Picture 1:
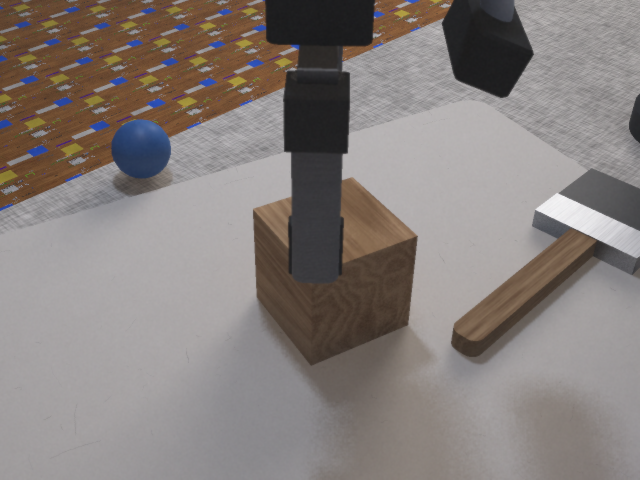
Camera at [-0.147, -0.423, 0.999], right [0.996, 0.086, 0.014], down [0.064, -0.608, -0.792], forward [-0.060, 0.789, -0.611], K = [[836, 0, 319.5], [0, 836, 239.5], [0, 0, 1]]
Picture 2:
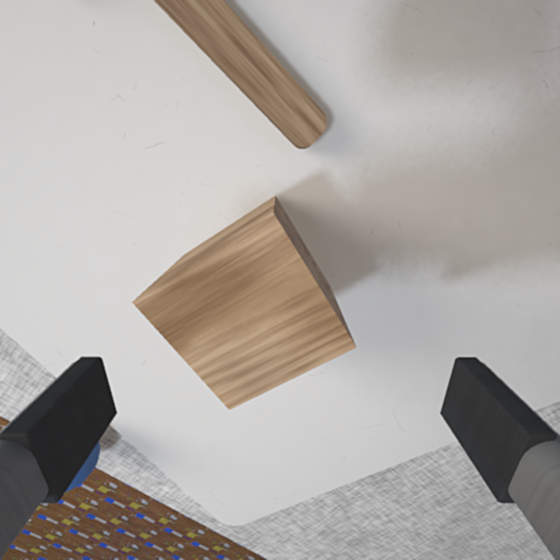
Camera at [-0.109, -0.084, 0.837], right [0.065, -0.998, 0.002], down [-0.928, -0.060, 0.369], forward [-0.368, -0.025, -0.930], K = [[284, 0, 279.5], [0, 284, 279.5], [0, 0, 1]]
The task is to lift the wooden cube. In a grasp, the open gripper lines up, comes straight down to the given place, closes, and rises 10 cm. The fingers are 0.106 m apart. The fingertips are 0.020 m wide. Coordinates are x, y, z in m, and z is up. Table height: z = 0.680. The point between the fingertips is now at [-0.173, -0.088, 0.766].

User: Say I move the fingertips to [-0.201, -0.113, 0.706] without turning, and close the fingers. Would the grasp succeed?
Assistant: No
